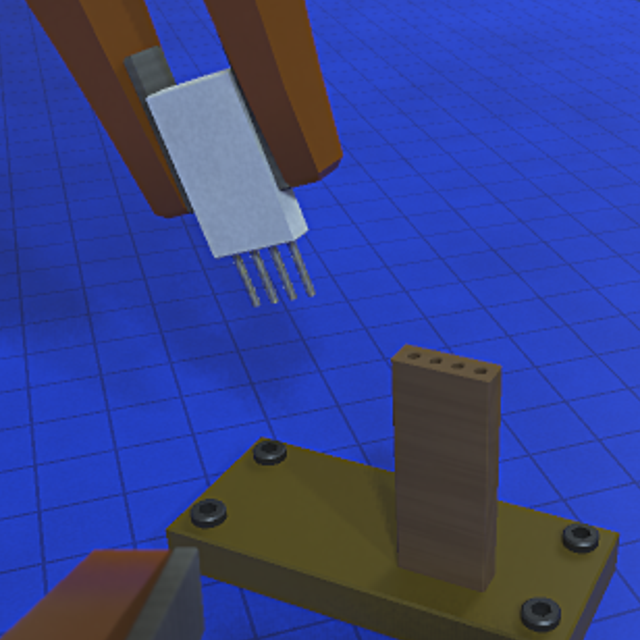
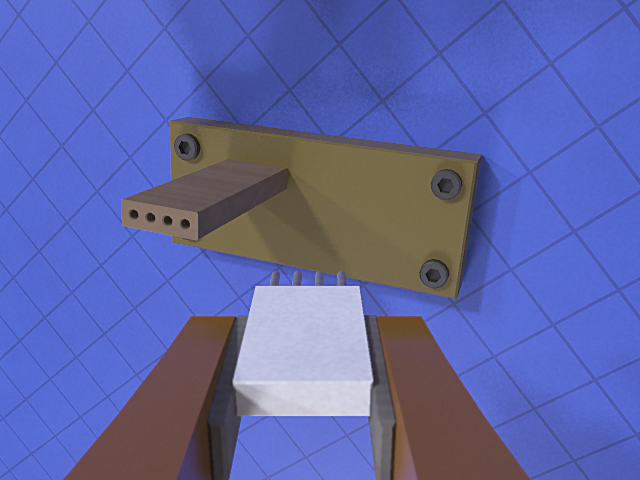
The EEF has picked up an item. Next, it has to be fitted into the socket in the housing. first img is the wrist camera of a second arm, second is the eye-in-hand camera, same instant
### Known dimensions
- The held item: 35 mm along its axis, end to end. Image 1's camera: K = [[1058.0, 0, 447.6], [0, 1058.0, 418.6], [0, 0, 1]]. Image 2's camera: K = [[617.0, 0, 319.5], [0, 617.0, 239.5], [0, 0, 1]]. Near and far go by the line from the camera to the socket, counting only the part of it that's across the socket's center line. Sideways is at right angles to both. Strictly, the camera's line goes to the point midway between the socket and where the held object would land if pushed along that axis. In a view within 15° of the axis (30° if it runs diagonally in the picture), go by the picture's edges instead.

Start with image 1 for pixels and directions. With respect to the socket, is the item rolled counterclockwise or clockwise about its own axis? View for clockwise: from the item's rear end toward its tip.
counterclockwise
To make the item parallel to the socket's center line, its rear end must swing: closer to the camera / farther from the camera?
closer
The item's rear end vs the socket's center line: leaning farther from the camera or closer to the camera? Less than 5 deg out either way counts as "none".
farther
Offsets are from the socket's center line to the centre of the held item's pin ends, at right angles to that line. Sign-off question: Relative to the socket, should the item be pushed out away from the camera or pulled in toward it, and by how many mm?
In toward the camera, 17.5 mm
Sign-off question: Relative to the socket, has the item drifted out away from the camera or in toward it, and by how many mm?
Out away from the camera, 17.5 mm
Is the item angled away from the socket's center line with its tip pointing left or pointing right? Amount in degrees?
right, 17 deg
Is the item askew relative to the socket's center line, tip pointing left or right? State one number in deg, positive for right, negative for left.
17
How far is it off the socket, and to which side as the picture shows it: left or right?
23.8 mm to the left
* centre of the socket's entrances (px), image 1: (446, 362)
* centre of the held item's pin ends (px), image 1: (284, 300)
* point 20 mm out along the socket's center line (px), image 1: (446, 234)
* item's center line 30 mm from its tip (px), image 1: (206, 112)
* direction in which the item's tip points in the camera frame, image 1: [0.31, 0.86, 0.40]
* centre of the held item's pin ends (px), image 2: (308, 274)
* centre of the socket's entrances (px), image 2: (158, 219)
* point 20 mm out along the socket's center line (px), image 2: (81, 255)
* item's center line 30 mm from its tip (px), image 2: (304, 376)
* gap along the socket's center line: 0.0022 m
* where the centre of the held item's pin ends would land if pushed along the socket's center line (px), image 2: (313, 270)
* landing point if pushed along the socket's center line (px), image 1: (285, 312)
